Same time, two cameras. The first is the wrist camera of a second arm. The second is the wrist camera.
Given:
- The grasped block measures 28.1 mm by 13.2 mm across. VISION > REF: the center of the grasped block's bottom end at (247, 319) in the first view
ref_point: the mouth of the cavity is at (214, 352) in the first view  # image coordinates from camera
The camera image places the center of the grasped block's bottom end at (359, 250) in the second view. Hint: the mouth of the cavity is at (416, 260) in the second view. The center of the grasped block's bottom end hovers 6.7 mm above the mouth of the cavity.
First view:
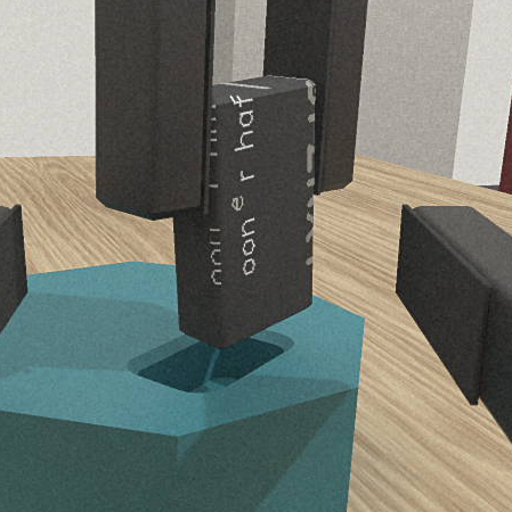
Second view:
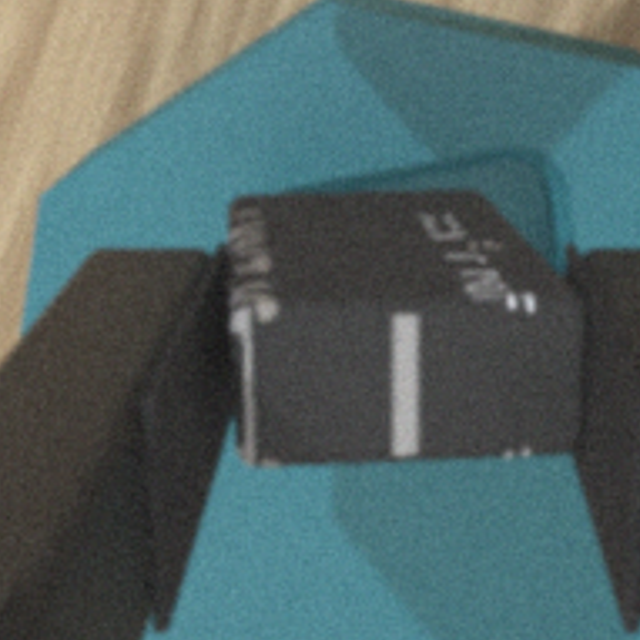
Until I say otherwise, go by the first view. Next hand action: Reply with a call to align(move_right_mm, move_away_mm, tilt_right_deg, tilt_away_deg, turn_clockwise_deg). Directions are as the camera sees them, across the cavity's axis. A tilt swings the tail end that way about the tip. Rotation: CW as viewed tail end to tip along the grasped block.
align(-6.5, -2.6, 4, 6, -11)
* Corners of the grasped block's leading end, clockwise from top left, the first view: (181, 332), (269, 292), (309, 307), (221, 350)
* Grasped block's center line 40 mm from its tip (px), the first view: (243, 126)
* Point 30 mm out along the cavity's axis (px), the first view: (220, 209)
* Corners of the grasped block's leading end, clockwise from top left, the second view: (235, 201), (479, 195), (477, 297), (239, 304)
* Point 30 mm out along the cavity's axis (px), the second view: (420, 340)
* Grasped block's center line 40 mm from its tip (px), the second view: (403, 357)
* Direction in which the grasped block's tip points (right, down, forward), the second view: [-0.12, -0.28, 0.95]
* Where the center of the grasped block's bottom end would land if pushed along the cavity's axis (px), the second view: (360, 235)
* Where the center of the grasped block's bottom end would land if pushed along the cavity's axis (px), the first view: (246, 349)
